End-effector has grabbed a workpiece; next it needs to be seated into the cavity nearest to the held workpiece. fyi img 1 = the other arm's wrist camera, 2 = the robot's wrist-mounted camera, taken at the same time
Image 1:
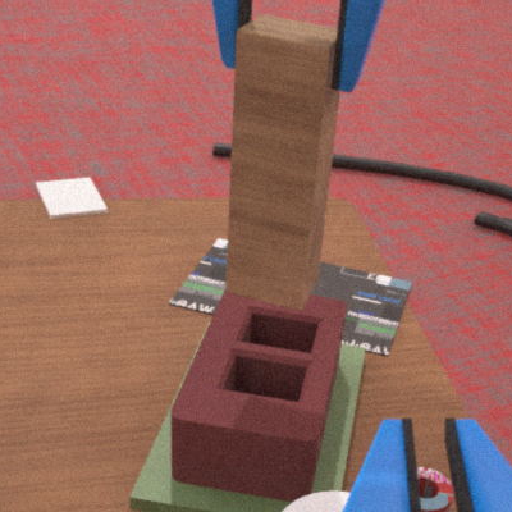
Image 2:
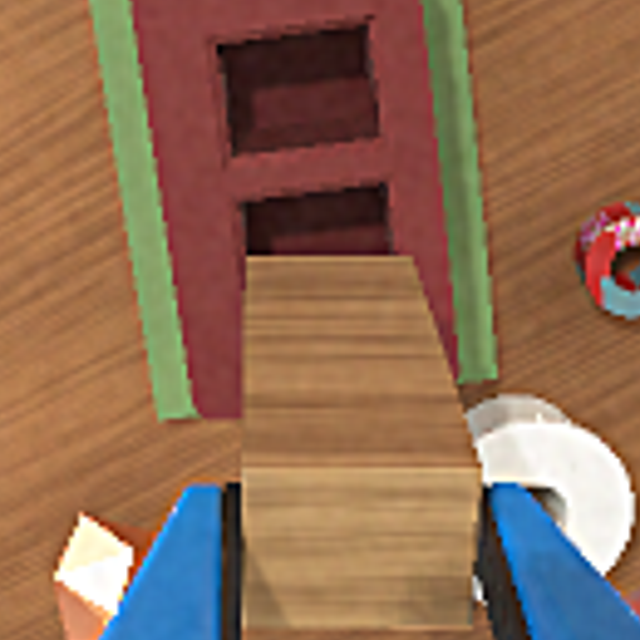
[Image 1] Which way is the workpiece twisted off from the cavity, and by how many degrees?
Clockwise, 7°
